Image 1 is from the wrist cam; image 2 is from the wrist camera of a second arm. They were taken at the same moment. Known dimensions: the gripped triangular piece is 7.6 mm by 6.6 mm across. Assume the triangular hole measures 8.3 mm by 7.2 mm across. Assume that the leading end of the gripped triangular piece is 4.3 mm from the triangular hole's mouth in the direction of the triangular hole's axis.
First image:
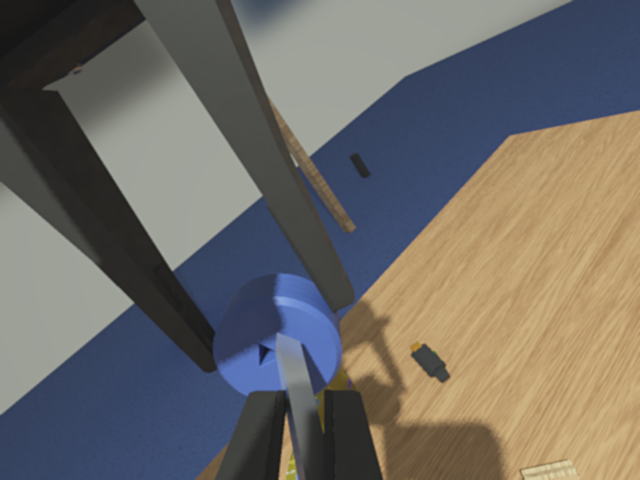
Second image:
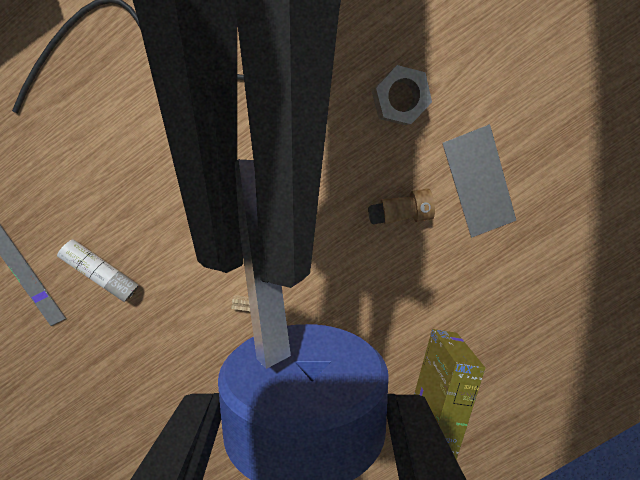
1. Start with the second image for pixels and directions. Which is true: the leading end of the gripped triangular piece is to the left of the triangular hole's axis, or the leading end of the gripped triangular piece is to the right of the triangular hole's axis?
Left

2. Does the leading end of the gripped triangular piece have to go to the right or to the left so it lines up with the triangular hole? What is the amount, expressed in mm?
Right, 8.9 mm

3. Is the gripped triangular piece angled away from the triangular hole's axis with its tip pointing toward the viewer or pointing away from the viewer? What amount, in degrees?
Toward, 15°

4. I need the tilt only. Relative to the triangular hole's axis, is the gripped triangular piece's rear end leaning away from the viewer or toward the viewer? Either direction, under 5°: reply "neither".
Away

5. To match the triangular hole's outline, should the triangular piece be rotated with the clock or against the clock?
against

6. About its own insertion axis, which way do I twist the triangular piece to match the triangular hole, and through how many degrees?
Counterclockwise, through 5 degrees.

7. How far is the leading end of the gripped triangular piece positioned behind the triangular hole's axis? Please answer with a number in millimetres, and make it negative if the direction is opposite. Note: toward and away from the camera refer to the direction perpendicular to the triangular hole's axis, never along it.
-3.1

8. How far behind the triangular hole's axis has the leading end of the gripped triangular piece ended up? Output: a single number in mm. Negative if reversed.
-3.1
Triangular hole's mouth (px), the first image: (267, 355)
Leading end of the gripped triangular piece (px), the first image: (284, 342)
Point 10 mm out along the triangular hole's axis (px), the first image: (262, 379)
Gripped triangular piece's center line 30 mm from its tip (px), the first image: (305, 444)
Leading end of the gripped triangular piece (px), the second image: (271, 361)
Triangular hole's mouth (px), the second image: (312, 367)
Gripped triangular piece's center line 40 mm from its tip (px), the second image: (246, 171)
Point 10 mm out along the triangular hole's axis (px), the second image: (312, 327)
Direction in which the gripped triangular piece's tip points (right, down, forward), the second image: [0.13, 0.99, 0.03]
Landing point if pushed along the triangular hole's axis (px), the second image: (272, 378)
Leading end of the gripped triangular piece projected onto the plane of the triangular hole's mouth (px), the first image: (285, 333)
